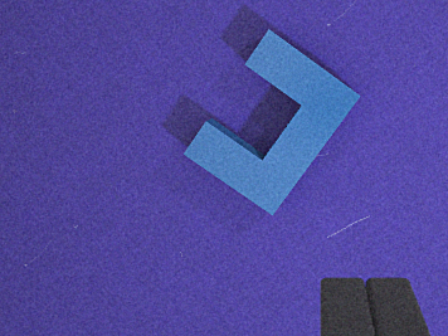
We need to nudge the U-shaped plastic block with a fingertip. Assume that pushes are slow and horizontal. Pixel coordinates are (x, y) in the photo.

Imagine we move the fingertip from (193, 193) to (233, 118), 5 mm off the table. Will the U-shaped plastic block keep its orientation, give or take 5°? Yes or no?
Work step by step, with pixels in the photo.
In the photo, it goes mostly up.
The center of mass is at (278, 128).
The push's line passes left of the center of mass.
Pushing up, left of the center of mass, turns it clockwise.
Answer: No
